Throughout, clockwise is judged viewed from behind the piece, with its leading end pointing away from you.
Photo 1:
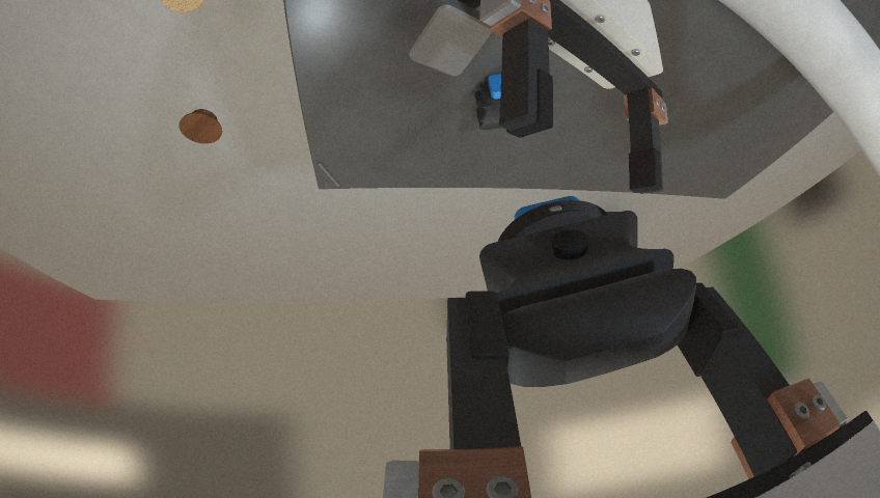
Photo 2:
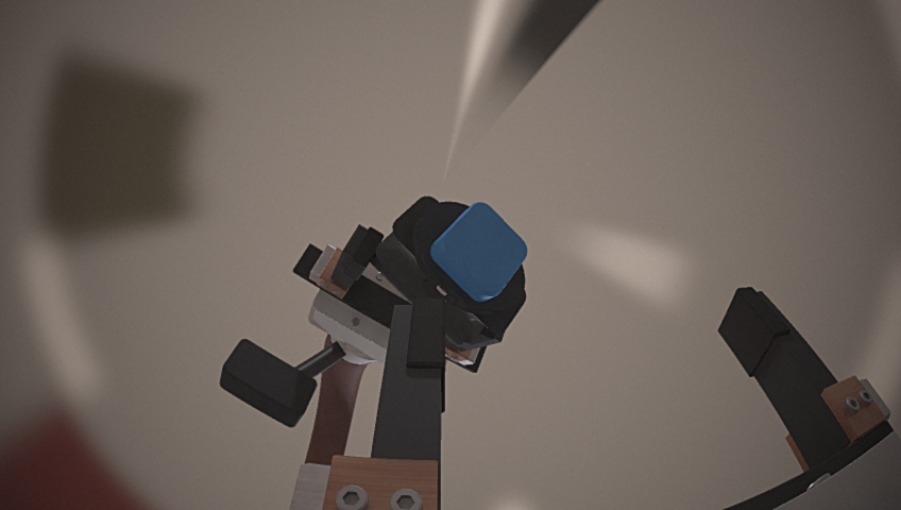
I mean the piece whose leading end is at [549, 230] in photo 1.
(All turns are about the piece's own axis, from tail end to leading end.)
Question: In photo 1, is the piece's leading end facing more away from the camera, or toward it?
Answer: away

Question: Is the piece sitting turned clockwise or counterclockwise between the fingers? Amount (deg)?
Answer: 15° counterclockwise

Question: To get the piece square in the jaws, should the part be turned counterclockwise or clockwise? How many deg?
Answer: 15° clockwise
